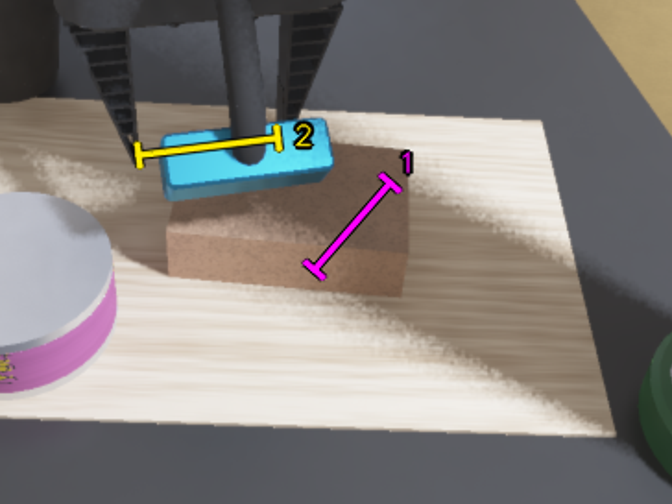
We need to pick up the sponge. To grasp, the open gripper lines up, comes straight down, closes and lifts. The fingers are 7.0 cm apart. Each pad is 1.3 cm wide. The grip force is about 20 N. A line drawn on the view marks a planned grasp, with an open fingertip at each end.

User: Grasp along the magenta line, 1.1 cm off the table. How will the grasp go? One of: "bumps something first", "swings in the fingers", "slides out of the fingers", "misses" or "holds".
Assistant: bumps something first
